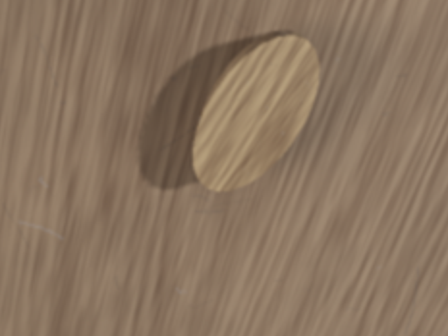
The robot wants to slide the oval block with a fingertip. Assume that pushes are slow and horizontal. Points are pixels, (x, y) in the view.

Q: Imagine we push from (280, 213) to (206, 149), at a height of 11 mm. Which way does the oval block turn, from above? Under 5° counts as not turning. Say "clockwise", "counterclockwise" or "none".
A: clockwise
